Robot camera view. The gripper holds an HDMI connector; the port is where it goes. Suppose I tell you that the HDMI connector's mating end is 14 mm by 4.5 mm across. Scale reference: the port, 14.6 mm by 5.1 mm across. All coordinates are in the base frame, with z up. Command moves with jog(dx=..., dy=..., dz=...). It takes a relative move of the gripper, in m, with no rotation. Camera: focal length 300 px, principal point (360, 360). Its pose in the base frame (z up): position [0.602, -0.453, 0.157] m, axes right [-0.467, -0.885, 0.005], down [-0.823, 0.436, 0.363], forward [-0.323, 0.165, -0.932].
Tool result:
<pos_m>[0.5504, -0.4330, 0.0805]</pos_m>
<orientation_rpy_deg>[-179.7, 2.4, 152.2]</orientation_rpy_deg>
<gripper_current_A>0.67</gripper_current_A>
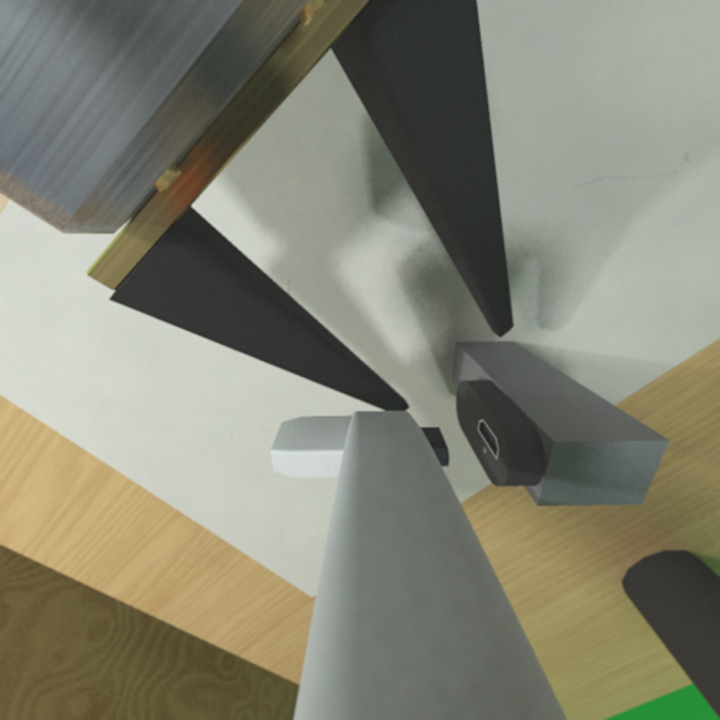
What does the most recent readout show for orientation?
[-179.7, 2.4, 152.2]
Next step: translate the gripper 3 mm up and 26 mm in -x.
jog(dx=-0.0260, dy=0.0000, dz=0.0030)
